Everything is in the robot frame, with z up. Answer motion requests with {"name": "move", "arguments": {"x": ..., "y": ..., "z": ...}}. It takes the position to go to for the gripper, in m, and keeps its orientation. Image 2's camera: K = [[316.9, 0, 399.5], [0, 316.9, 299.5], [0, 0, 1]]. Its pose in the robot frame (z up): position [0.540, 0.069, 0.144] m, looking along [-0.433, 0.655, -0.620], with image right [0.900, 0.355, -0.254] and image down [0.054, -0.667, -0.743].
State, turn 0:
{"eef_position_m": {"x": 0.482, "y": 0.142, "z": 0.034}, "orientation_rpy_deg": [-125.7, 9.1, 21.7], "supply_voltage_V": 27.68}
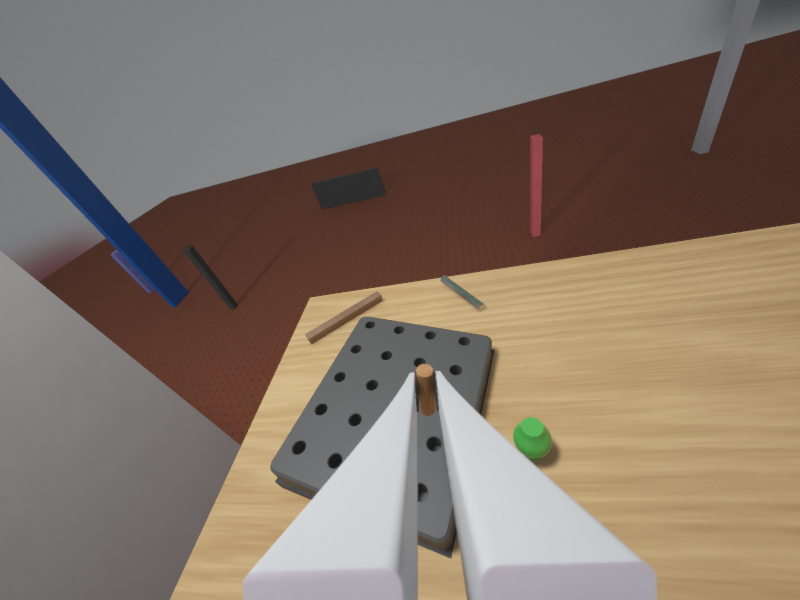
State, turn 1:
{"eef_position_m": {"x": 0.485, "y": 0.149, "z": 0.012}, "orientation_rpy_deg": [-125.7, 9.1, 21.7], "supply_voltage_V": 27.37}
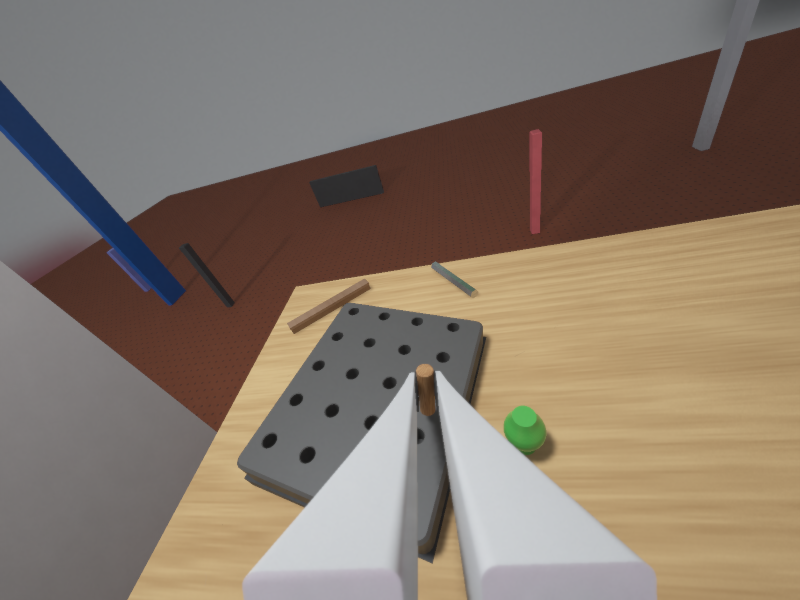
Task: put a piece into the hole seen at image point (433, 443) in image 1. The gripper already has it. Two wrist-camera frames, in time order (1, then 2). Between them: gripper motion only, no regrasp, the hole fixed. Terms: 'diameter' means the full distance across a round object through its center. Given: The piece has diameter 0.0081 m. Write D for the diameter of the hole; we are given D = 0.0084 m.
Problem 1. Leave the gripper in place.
{"name": "move", "arguments": {"x": 0.485, "y": 0.149, "z": 0.012}}
